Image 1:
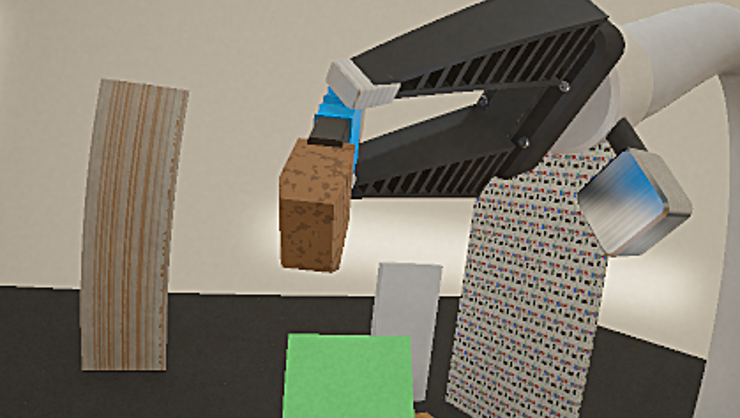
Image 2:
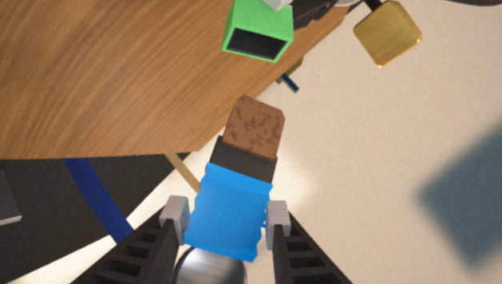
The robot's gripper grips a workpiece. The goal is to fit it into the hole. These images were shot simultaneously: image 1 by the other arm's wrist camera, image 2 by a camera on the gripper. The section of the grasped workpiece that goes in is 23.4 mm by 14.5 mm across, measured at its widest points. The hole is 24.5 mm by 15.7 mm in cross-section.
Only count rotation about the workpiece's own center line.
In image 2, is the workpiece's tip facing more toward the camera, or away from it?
away
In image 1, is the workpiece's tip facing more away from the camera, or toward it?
toward
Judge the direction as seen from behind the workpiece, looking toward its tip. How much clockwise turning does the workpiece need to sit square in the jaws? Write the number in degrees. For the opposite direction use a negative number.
-16
